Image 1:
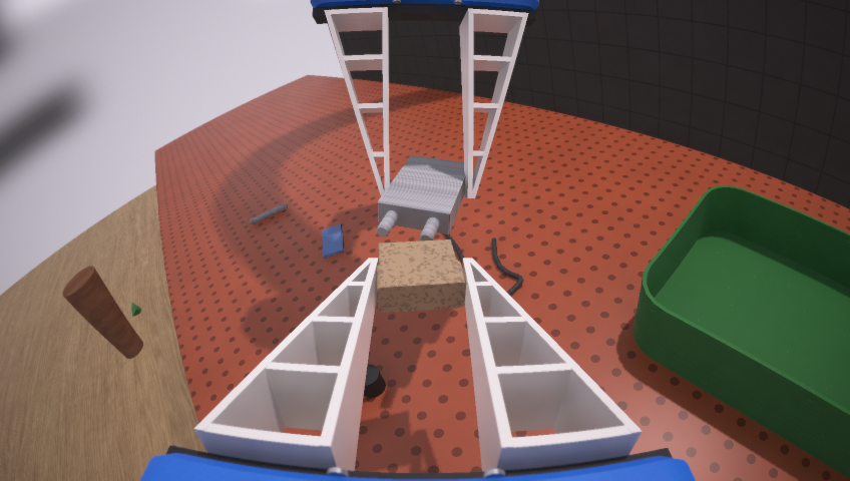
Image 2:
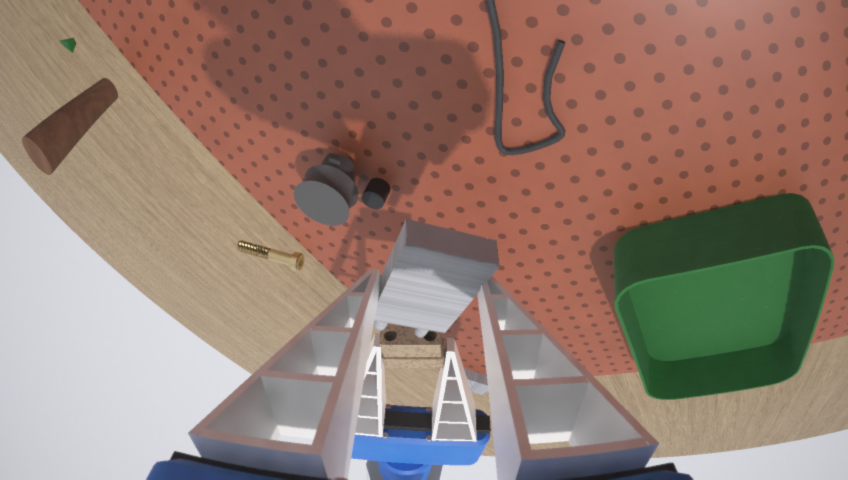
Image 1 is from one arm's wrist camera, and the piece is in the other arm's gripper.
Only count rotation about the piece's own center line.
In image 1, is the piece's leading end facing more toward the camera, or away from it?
toward
